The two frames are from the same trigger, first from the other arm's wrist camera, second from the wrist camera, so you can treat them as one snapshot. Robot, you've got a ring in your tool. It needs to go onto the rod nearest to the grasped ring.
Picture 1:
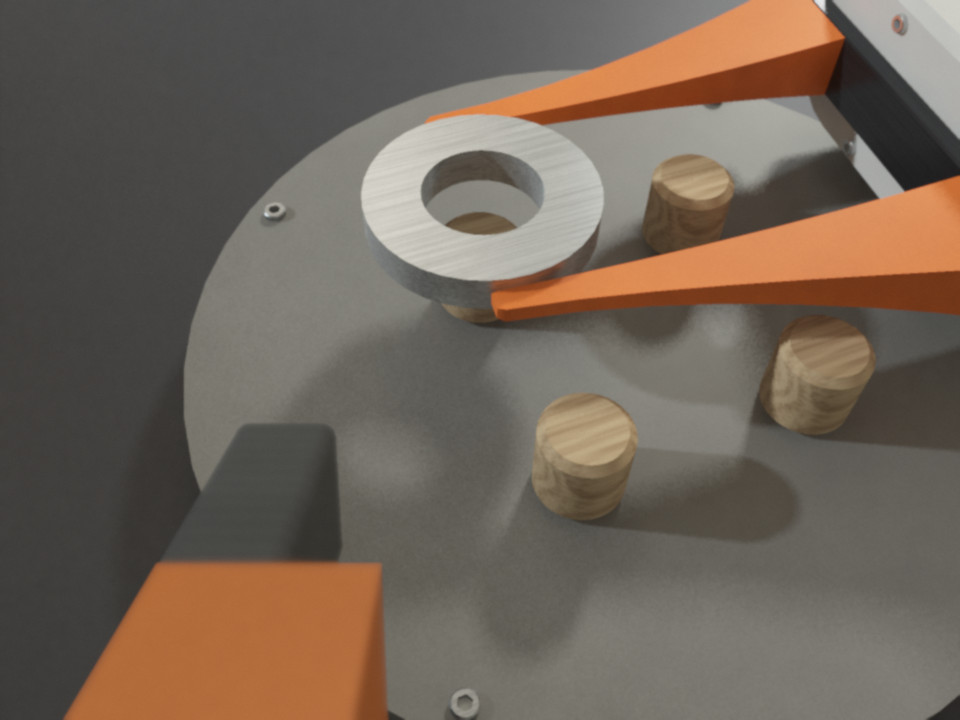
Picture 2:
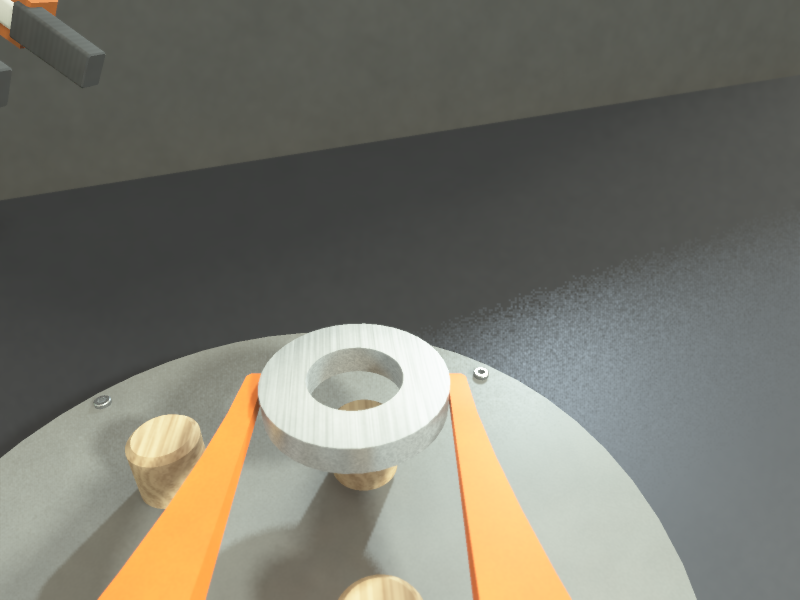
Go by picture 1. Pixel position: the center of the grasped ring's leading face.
(482, 220)

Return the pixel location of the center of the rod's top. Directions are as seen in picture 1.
(480, 236)

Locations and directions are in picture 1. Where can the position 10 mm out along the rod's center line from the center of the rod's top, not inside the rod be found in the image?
(480, 208)

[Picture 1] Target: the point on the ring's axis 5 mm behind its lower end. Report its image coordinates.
(482, 206)

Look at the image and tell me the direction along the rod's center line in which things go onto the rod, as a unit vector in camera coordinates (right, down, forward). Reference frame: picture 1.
[-0.01, 0.60, 0.80]

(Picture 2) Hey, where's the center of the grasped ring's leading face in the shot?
(356, 401)

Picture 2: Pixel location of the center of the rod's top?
(362, 418)

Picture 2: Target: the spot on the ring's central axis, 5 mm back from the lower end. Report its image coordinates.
(355, 389)

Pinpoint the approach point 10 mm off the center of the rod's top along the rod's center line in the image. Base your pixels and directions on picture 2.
(361, 395)

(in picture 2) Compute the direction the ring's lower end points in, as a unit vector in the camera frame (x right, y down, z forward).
[0.00, 0.85, 0.53]

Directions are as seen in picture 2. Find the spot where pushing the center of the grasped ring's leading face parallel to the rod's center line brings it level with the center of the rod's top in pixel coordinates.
(356, 418)

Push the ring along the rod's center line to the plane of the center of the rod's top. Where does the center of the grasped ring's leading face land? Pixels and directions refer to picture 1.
(481, 242)

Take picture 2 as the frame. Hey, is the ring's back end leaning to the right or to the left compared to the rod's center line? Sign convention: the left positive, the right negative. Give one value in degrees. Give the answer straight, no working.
0

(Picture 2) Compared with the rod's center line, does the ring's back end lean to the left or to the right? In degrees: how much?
0 degrees

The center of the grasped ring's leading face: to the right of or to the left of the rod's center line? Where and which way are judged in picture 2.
Left

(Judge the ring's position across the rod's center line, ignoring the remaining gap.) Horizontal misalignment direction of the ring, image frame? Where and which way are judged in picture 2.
left
